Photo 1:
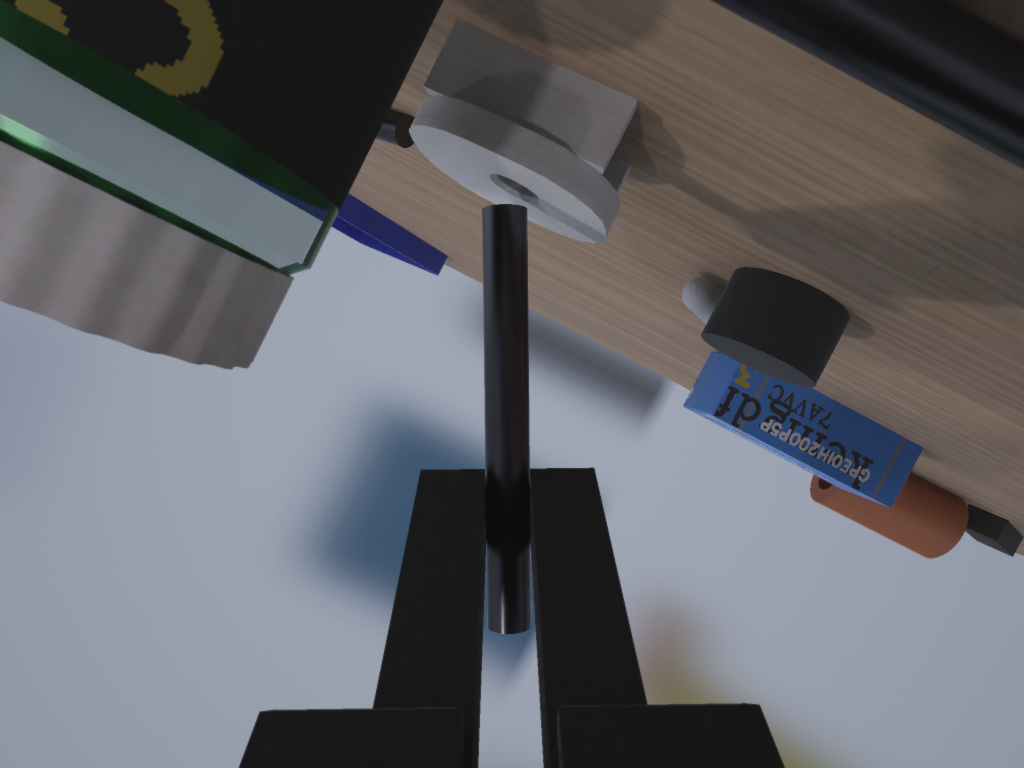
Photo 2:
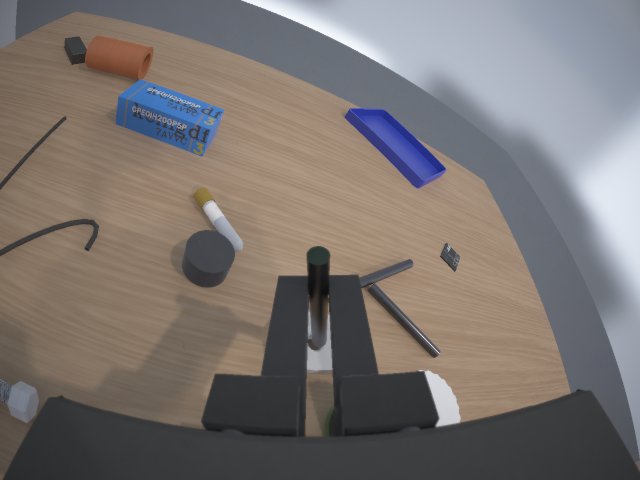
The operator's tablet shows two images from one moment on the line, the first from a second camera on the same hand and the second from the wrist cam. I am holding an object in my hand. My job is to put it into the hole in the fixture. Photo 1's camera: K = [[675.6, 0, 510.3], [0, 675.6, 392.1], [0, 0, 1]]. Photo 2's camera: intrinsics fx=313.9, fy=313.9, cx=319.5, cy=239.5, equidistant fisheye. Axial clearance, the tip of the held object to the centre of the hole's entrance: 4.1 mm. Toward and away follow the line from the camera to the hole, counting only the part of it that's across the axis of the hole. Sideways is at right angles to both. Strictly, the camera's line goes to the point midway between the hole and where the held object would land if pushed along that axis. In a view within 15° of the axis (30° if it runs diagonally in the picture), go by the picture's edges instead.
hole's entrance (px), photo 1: (515, 189)
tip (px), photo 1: (504, 209)
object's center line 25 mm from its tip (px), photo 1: (506, 345)
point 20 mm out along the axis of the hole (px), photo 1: (466, 287)
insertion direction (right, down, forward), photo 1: [0.45, -0.89, -0.04]
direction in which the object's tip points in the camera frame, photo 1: [-0.01, -1.00, -0.04]
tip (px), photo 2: (319, 340)
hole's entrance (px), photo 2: (315, 342)
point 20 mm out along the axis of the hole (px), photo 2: (333, 329)
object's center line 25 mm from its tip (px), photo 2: (319, 321)
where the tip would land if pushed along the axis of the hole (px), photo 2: (315, 342)
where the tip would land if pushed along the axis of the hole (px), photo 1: (514, 189)
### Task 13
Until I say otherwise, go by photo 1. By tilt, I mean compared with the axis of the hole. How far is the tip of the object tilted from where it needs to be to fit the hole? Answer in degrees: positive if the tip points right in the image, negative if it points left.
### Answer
-27°
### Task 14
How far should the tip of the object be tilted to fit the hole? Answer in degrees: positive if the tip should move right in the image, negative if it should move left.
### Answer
+27°
